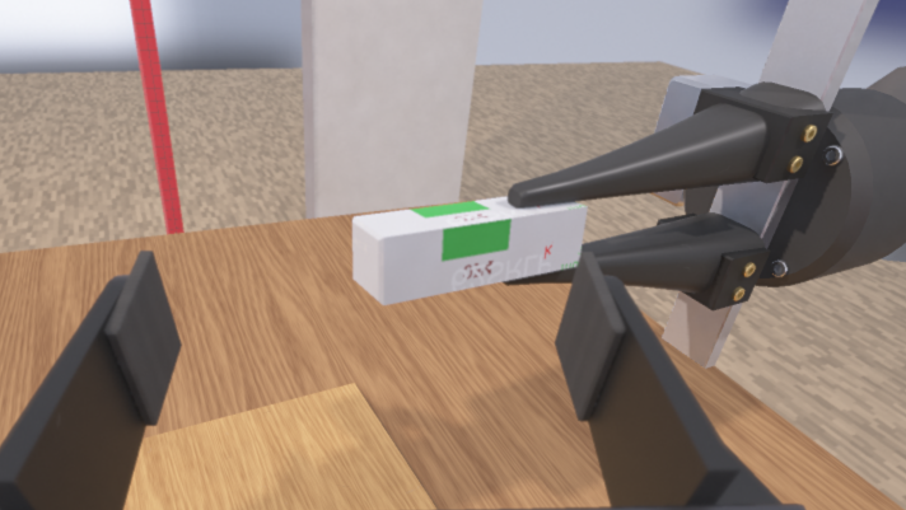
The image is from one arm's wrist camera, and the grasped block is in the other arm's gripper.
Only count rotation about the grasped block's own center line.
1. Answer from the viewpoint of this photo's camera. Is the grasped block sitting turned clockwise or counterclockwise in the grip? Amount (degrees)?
counterclockwise, 7.6°
